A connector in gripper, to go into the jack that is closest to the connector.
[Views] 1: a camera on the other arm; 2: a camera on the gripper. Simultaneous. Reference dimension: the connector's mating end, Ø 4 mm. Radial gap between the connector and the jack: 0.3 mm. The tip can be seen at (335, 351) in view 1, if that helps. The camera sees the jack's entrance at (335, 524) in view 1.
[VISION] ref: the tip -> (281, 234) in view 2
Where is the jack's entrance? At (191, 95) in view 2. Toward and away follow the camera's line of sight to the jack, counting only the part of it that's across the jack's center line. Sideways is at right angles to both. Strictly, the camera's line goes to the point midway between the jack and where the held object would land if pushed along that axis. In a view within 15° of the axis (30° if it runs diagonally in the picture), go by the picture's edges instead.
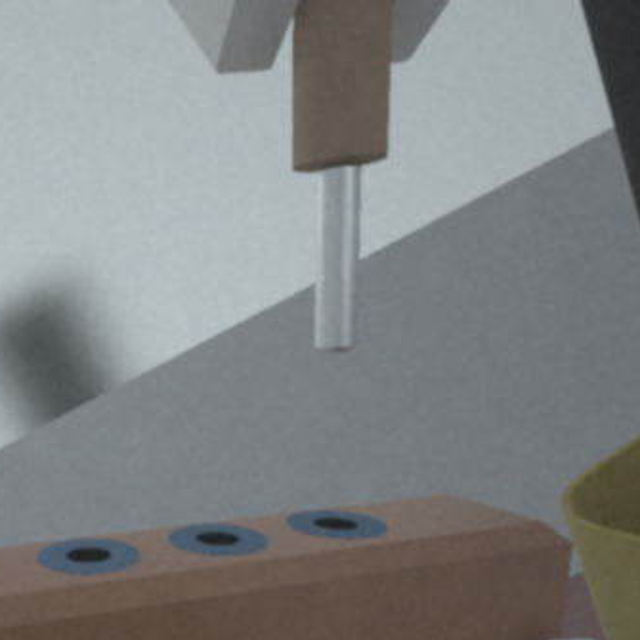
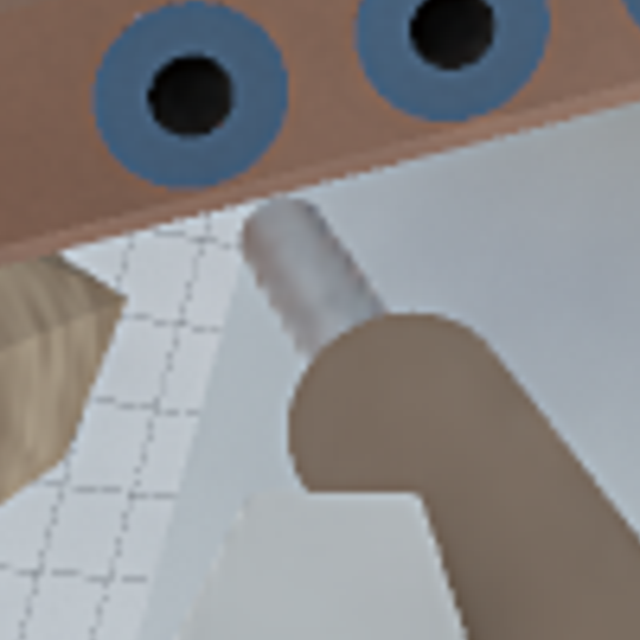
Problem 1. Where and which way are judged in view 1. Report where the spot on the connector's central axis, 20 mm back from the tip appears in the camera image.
(339, 141)

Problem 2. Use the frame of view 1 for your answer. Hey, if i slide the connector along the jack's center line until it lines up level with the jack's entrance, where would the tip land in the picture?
(327, 524)

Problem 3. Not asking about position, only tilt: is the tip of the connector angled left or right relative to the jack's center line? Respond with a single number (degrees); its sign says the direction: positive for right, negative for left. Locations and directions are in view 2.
-2

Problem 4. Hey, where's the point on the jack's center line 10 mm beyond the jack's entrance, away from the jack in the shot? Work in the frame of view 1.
(340, 433)

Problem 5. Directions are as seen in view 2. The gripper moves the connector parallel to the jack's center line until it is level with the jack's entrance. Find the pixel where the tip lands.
(208, 94)

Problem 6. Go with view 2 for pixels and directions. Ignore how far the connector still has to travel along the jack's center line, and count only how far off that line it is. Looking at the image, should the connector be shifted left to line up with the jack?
Yes

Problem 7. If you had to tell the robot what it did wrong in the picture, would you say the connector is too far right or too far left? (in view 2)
I'd say it's too far right.
